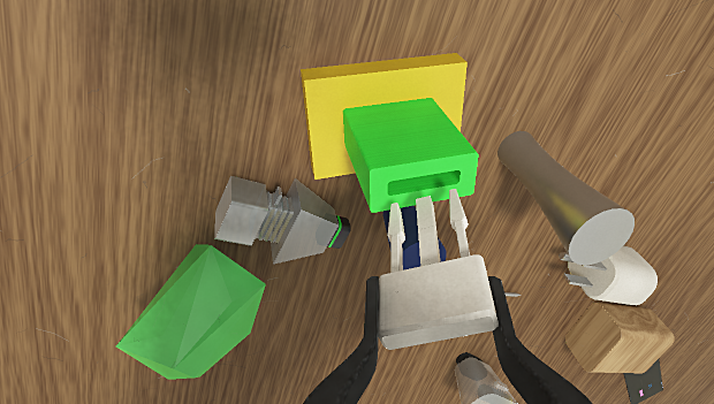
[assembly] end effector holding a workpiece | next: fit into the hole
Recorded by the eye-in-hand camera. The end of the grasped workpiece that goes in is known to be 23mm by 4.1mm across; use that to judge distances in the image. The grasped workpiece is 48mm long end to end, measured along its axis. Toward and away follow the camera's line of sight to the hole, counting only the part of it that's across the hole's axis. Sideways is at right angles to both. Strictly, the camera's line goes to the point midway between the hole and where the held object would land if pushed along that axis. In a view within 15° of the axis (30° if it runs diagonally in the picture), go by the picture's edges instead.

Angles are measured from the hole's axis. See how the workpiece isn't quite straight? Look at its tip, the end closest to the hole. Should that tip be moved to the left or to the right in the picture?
Left
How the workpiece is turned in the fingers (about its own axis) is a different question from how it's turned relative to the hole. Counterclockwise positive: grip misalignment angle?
+17°
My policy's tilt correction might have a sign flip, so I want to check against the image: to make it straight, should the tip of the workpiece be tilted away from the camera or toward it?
The tip should be tilted toward the camera.
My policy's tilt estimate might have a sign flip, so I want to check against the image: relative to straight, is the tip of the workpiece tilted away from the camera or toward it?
The tip is tilted away from the camera.
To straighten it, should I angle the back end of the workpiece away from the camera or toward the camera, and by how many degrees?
Away from the camera, 7 degrees
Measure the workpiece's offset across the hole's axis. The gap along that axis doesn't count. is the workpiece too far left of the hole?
yes
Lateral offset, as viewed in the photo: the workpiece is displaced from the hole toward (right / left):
Left
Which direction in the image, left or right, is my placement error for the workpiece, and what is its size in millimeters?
Left, 2.9 mm
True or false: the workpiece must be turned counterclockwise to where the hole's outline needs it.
False
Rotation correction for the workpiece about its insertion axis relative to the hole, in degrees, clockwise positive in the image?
+17
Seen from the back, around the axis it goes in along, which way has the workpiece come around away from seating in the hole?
Counterclockwise
